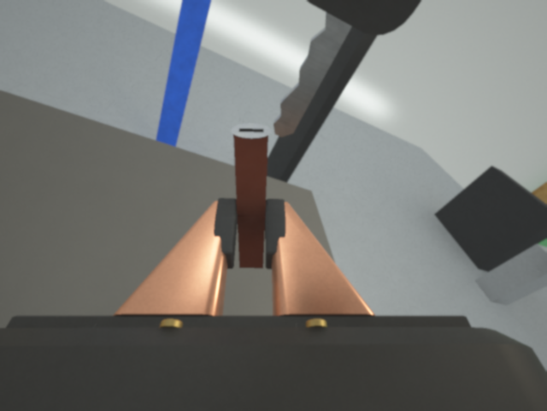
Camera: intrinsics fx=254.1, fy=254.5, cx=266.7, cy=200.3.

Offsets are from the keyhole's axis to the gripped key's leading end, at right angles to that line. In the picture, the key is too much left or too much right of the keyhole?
Too much right
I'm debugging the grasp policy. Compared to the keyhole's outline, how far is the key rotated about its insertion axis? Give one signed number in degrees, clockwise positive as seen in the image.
7°
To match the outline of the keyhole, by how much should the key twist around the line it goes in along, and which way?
Anticlockwise, 7°.
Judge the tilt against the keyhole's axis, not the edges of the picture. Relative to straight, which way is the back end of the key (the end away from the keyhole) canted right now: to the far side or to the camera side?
Camera side
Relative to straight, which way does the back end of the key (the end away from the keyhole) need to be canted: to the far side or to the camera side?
Far side
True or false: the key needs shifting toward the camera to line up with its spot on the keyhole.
False
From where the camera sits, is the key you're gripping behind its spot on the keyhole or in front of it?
In front
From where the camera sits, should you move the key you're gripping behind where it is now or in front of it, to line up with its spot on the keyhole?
Behind
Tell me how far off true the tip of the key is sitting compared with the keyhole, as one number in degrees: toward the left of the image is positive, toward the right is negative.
19°
